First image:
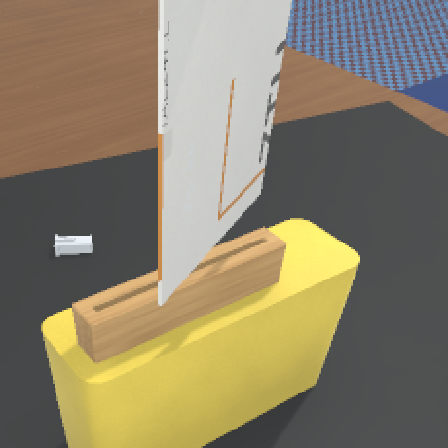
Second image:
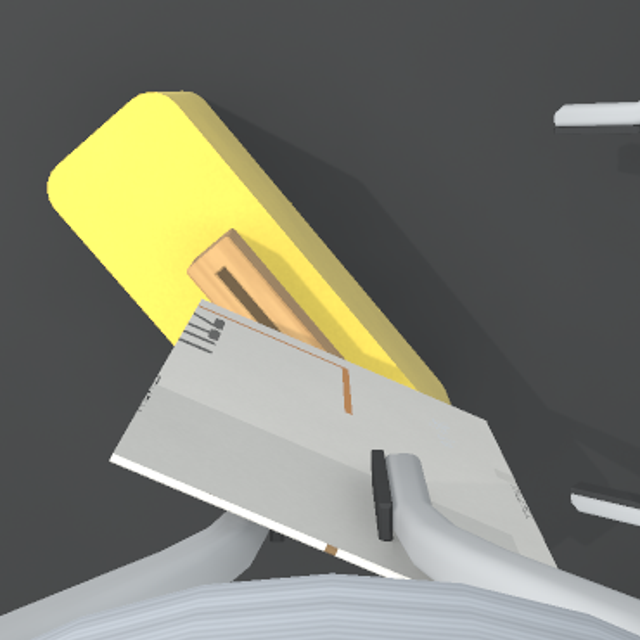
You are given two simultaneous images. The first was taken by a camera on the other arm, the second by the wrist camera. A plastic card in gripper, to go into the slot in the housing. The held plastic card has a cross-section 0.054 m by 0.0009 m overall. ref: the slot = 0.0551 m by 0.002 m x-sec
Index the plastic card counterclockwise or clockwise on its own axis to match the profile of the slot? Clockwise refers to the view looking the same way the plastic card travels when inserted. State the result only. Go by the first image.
clockwise
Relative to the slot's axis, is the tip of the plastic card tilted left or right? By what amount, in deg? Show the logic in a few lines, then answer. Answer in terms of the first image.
Tip at (214, 243)
30 mm back along its center line: (228, 101)
If it were straight, that would be at (228, 101)
The difference has a component of 0.0 px right
At about 5.16 px/mm, that's 0.0 / 5.16 = 0.0 mm
Its rear end leans asin(0.0 / 30) = 0° that way
Answer: 0°
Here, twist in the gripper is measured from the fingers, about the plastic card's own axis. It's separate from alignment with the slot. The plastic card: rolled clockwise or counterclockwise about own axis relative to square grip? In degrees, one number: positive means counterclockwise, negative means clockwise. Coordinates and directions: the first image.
-25
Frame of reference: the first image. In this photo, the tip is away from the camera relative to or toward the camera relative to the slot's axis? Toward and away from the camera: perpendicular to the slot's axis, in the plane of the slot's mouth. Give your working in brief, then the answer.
The first image: tip at (214, 243), slot at (185, 271)
The second image: tip at (343, 362), slot at (317, 384)
Let g be the gap along the axis, d the offset away from the first image's camera, and s the offset to the right in the first image
s ≈ 6.8 mm
In the first image it looks 6.5 mm out along the axis: 0.83 g + 0.56 d - 0.02 s = 6.5
In the second image it looks 4.5 mm across the axis (right is positive): -1.0 d - 0.04 s = 4.5
Solving: g = 11.2 mm, d = -4.8 mm
Answer: toward
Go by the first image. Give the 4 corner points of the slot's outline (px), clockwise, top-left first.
(94, 305), (261, 237), (266, 240), (98, 310)
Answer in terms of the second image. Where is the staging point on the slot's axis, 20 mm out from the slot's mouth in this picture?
(316, 414)
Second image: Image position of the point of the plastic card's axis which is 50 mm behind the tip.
(350, 451)
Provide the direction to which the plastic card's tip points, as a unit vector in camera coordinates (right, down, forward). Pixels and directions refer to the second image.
[0.04, -0.21, 0.98]
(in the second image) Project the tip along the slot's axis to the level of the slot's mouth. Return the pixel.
(342, 347)
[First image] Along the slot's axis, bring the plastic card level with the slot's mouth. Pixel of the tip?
(210, 283)
